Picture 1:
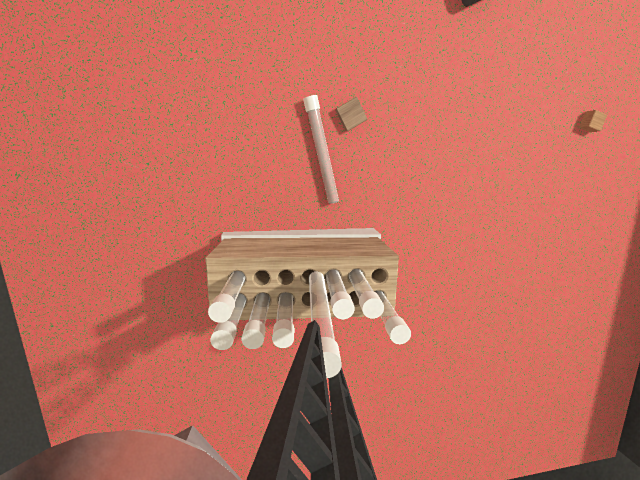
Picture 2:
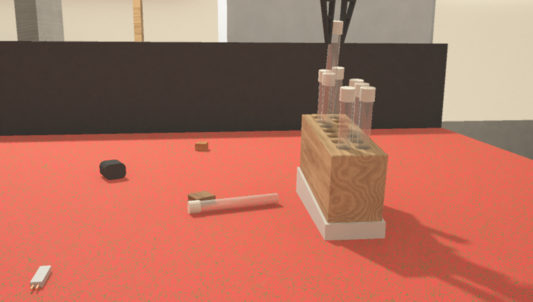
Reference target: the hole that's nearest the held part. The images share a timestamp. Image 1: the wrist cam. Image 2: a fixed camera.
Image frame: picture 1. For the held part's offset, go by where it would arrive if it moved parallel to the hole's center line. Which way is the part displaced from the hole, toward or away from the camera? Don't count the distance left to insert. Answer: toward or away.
toward
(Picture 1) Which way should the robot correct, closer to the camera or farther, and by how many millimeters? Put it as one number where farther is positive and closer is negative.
+2.1 mm
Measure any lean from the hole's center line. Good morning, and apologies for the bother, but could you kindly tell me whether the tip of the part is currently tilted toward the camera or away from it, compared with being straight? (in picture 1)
Toward
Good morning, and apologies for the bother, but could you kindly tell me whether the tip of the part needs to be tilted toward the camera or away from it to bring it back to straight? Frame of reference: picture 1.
Away
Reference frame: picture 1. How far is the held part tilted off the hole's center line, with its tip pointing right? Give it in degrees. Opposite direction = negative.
+1
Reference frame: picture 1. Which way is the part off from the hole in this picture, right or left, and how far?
Right, 5.0 mm
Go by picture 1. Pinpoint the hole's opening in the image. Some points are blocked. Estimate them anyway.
(309, 277)
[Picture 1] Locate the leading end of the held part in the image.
(316, 277)
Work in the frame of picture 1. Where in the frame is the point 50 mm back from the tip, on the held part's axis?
(320, 311)
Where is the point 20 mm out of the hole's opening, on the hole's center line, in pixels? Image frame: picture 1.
(310, 287)
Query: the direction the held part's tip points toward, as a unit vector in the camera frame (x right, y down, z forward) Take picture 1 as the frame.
[-0.05, -0.26, 0.96]
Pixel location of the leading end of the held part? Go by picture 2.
(326, 121)
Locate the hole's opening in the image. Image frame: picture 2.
(330, 130)
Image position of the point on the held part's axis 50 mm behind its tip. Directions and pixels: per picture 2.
(331, 71)
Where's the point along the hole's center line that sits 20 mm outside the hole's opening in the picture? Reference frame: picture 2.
(331, 111)
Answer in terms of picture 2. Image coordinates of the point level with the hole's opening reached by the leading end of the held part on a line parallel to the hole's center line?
(326, 129)
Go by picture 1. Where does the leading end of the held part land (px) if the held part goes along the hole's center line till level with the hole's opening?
(315, 274)
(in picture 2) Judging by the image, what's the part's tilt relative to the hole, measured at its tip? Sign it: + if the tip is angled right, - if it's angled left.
-2°
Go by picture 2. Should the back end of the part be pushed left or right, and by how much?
Left, 2°
